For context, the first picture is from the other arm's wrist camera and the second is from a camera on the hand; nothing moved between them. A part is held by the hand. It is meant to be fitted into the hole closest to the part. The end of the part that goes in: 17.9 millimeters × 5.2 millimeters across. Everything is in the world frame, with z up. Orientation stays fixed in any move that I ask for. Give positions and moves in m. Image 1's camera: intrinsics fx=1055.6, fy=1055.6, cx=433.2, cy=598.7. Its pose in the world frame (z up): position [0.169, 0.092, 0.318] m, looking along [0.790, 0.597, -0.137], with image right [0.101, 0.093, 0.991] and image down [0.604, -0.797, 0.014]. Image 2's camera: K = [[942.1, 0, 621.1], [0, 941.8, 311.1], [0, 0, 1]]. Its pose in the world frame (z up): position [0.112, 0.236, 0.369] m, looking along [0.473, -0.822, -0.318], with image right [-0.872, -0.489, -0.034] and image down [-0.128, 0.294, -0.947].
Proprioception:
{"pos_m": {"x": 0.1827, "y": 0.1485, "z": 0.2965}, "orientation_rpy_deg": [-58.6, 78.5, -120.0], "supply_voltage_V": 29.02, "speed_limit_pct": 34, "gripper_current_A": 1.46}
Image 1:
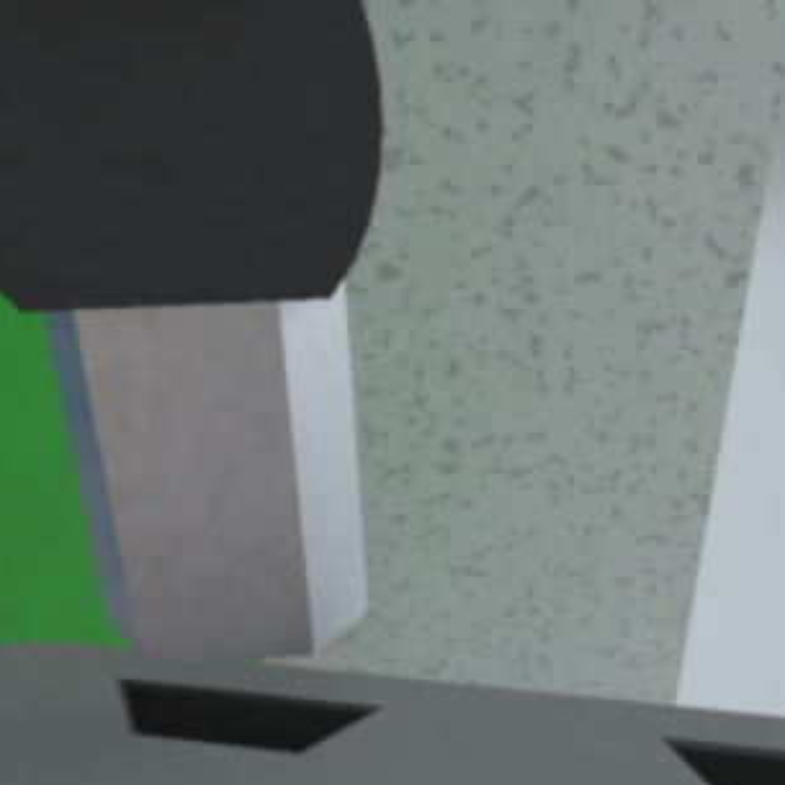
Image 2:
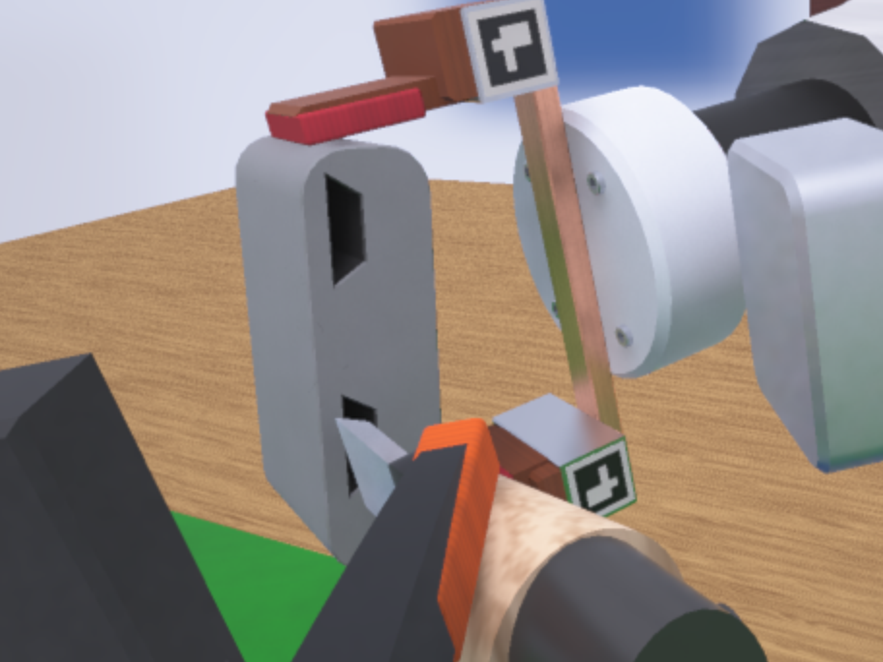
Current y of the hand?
0.1485 m
